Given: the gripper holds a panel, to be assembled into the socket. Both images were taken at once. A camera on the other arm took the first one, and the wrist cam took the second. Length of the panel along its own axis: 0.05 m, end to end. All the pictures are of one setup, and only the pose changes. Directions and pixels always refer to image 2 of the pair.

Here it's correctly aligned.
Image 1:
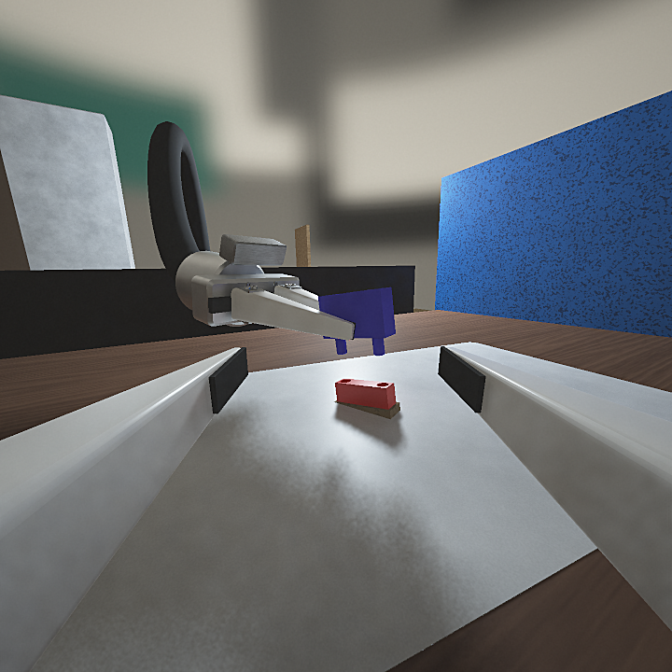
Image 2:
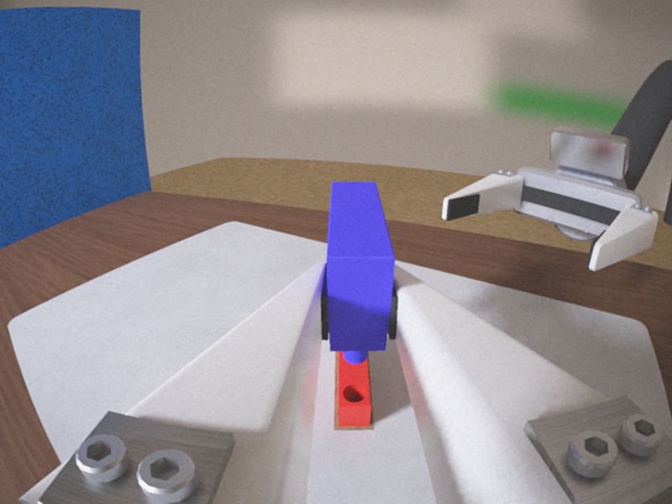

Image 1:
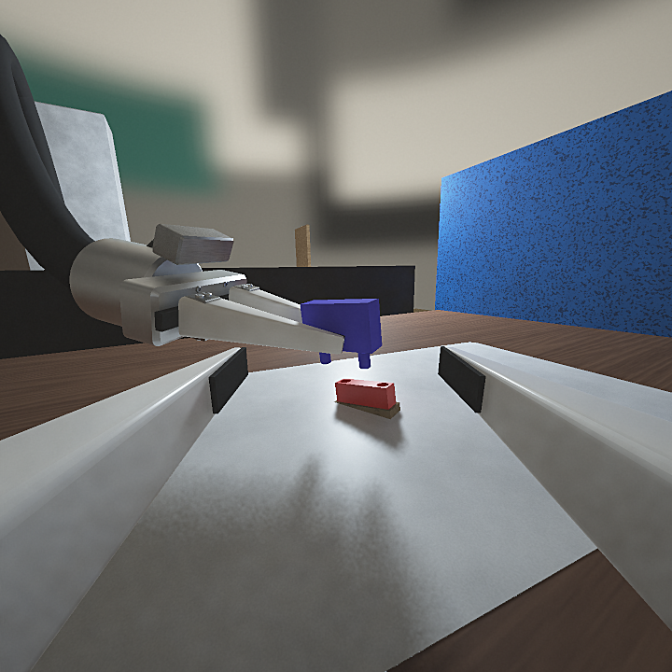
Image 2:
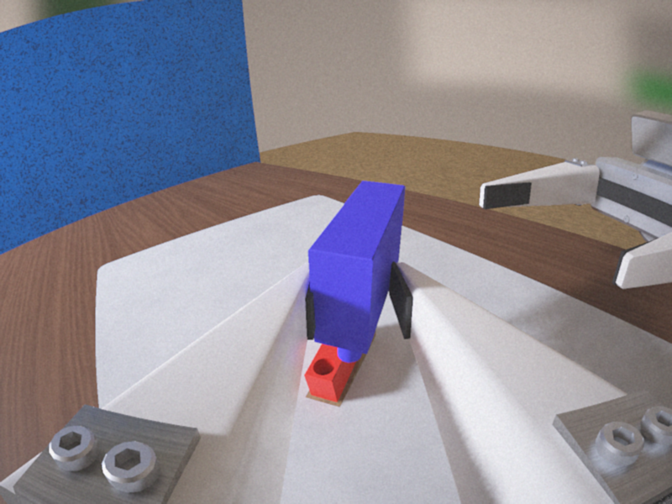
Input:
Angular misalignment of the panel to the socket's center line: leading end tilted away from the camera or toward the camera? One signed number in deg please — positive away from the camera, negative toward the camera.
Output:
-1.8
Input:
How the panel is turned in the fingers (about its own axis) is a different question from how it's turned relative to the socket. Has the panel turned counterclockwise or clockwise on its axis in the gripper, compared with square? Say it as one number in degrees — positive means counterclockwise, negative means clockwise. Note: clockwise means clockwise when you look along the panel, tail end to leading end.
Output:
-17.6
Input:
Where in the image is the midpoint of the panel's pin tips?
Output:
(362, 323)

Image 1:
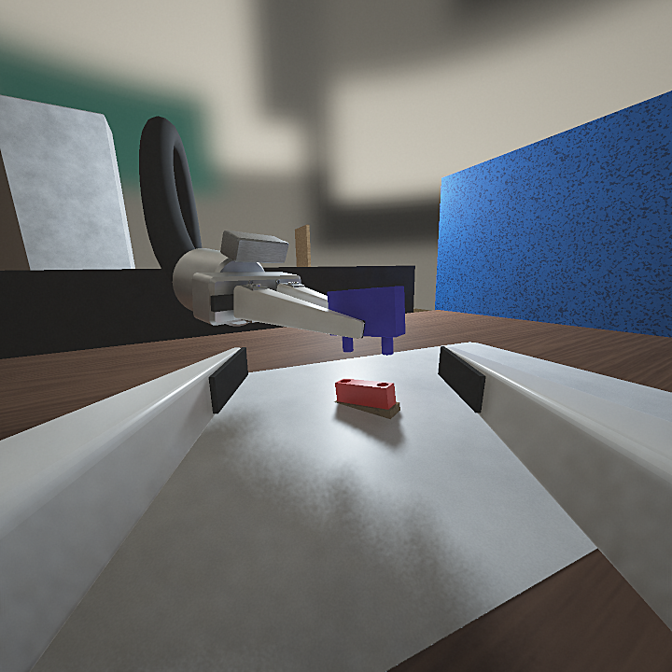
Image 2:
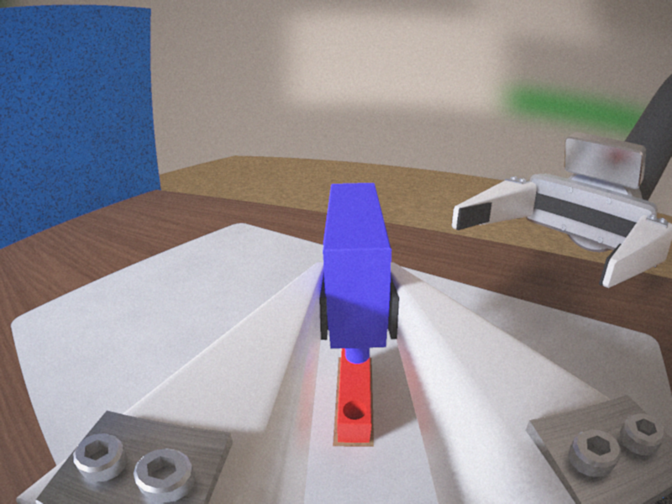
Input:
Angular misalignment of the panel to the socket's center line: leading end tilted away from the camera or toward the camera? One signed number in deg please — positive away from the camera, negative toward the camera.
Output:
-2.7
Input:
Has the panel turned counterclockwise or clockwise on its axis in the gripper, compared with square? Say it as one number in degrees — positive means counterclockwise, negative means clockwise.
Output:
-0.7
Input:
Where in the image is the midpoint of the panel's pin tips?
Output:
(356, 325)
